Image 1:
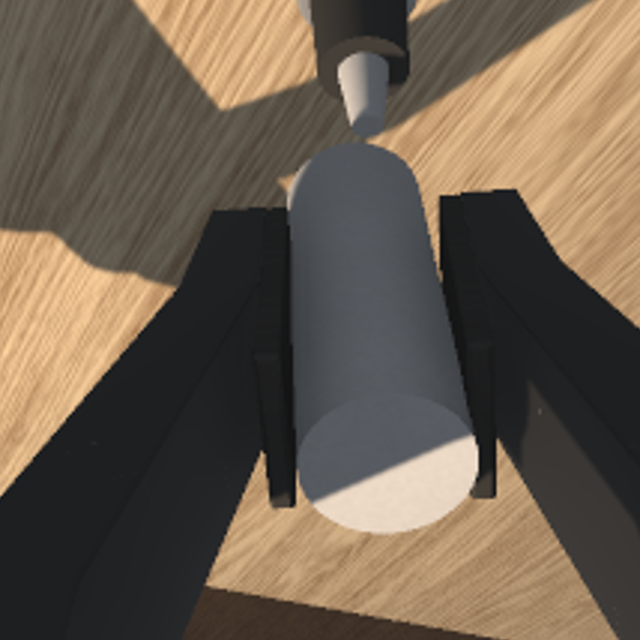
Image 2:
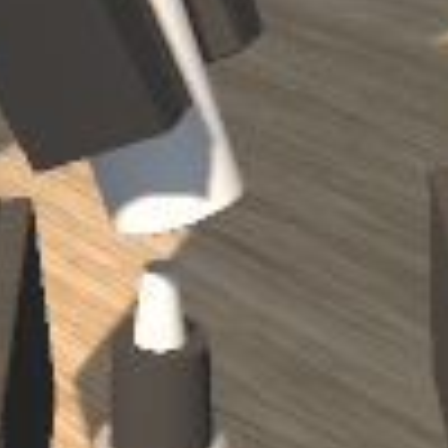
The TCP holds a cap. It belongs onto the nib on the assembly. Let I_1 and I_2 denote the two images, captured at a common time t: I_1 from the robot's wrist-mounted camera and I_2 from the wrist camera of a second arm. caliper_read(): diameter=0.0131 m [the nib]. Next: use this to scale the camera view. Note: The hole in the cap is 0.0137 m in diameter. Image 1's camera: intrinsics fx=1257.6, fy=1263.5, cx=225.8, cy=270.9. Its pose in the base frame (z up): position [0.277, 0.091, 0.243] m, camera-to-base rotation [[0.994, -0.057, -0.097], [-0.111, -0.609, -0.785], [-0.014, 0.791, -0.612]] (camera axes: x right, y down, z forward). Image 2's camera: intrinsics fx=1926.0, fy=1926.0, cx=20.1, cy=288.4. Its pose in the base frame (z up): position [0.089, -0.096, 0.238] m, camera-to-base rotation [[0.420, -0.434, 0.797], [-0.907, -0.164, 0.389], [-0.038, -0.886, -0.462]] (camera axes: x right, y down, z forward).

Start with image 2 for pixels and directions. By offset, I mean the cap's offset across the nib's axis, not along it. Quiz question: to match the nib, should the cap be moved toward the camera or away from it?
Away from it

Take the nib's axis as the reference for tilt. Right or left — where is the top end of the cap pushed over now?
It is pushed over to the left.

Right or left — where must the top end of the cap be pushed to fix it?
It must be pushed to the right.

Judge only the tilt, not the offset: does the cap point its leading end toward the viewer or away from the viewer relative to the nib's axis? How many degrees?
toward, 9°

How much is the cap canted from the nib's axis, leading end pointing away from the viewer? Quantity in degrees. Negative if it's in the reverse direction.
-9

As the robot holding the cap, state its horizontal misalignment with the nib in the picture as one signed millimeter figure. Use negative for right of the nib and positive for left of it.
-2.3 mm

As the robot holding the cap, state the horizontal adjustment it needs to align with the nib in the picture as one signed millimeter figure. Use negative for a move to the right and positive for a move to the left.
+2.3 mm
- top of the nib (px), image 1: [367, 126]
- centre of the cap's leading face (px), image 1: [353, 201]
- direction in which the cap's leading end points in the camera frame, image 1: [0.02, -0.53, 0.85]
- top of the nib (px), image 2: [159, 266]
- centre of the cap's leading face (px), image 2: [179, 209]
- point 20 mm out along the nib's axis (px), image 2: [159, 111]
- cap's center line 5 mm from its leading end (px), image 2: [165, 169]
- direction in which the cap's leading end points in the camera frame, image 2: [0.34, 0.90, 0.28]
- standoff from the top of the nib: 0.91 cm
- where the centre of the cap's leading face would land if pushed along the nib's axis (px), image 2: [179, 279]
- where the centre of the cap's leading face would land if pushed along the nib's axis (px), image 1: [350, 146]

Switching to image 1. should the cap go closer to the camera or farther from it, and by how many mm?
closer to the camera, 3.2 mm

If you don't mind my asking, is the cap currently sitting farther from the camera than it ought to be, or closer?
farther
